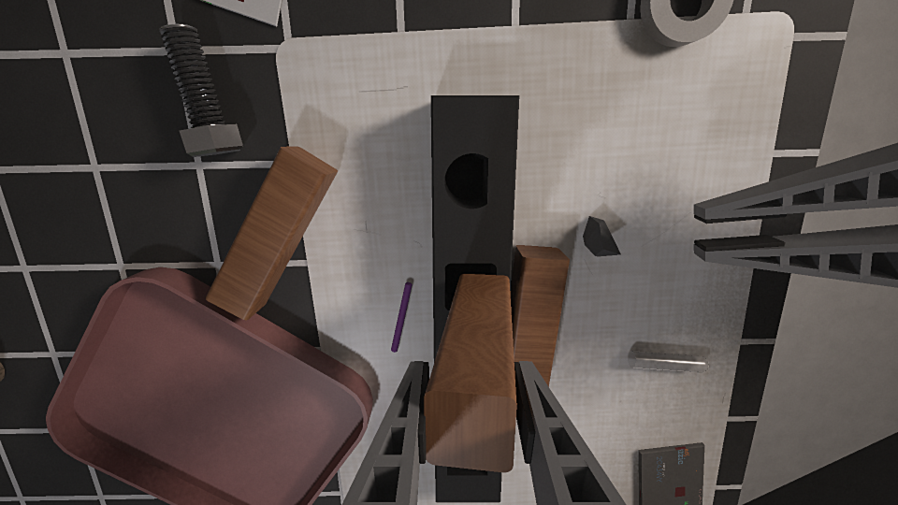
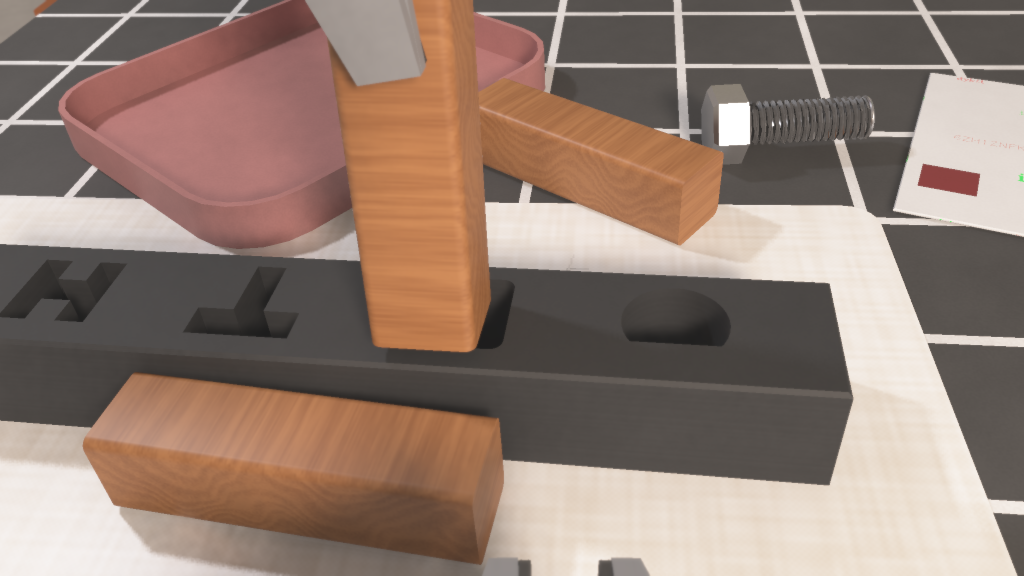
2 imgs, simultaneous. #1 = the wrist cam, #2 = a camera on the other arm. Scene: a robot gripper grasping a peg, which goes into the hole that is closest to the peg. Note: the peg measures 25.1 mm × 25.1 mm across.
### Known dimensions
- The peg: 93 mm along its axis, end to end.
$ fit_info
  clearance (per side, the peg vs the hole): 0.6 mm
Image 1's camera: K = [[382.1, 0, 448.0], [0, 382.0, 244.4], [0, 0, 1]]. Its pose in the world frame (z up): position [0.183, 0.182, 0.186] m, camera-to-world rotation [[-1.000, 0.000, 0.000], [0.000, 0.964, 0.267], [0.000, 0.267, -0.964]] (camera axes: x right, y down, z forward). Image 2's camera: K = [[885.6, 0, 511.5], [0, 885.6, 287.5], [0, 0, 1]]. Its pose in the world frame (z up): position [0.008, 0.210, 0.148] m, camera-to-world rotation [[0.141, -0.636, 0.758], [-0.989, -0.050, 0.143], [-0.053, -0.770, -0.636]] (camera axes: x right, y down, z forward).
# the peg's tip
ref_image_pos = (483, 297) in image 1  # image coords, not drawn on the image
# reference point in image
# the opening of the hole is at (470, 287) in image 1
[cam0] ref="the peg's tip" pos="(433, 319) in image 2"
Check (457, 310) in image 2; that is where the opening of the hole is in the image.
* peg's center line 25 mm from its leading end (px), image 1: (481, 320)
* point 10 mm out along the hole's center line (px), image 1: (471, 295)
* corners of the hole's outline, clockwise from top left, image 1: (444, 263), (496, 263), (495, 311), (444, 311)
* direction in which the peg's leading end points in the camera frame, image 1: [0.13, -0.27, 0.95]
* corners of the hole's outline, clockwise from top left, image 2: (418, 275), (516, 280), (501, 350), (394, 343)
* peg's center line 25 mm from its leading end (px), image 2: (424, 229)
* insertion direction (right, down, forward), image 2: [0.05, 0.77, 0.64]
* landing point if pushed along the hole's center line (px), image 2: (434, 327)
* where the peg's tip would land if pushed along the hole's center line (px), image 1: (483, 295)
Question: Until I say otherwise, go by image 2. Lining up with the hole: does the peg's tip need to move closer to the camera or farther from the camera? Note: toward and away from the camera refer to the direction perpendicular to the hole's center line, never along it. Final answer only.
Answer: farther
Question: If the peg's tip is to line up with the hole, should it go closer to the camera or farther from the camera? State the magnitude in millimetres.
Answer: 5 mm farther
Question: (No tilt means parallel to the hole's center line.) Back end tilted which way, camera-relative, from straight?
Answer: Away from the camera.
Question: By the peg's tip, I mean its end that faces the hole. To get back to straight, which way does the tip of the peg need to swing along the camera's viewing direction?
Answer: Away from the camera
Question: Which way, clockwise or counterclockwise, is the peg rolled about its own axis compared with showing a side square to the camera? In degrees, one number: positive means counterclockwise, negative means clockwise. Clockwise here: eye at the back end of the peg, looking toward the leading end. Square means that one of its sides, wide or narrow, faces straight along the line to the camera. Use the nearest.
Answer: -16.0
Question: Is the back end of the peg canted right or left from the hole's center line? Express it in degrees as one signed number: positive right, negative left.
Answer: +1.9
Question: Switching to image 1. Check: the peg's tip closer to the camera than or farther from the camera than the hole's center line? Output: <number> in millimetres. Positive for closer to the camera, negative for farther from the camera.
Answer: -6
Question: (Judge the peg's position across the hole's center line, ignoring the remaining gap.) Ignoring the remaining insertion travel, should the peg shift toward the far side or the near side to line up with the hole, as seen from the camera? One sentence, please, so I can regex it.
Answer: It should shift toward the near side.
